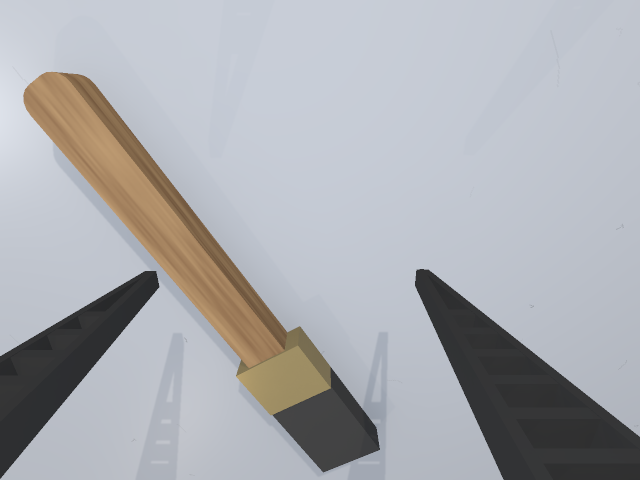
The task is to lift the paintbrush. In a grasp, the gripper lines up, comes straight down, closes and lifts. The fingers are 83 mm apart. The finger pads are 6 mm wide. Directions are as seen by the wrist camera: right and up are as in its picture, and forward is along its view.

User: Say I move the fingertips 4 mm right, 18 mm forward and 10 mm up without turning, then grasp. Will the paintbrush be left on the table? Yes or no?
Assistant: Yes

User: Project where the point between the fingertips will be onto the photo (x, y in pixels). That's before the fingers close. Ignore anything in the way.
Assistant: (300, 245)

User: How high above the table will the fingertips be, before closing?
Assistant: 8 mm

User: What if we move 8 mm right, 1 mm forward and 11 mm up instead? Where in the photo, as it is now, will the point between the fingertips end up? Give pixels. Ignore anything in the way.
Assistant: (310, 244)

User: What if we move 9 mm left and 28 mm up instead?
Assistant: (258, 192)

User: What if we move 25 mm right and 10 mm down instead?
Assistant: (364, 310)

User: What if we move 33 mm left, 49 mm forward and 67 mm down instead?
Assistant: (225, 412)
